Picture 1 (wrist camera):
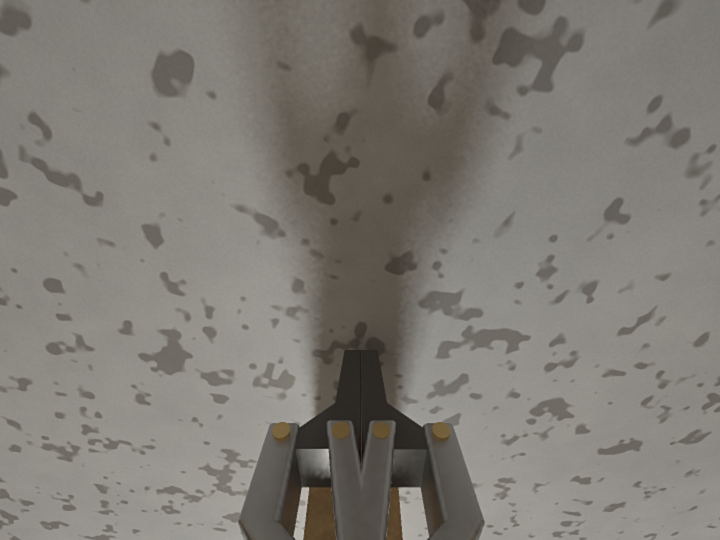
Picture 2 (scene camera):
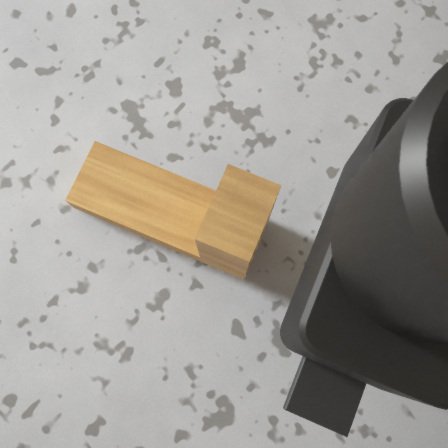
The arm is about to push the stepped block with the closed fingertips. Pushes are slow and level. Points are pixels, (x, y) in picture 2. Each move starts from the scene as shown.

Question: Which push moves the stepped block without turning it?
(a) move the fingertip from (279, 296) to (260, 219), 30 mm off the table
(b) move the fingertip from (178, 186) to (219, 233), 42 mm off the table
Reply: (b)
